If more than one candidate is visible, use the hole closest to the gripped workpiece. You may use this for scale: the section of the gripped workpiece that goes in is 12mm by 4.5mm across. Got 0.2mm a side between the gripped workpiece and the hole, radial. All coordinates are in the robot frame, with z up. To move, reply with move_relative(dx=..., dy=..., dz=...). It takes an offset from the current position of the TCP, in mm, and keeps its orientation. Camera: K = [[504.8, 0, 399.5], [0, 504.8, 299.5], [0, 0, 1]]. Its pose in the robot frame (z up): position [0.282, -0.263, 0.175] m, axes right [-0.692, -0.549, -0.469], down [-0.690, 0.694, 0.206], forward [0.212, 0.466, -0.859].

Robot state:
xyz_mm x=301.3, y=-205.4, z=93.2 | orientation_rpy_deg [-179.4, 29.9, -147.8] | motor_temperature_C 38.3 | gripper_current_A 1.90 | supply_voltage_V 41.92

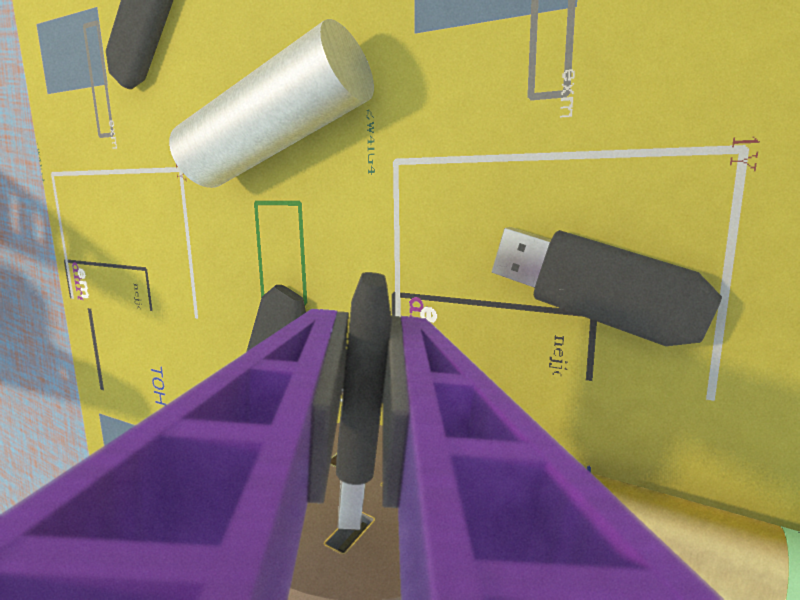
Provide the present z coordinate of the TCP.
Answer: 93.2
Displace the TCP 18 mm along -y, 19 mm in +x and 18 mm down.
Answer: move_relative(dx=19.0, dy=-18.0, dz=-18.0)
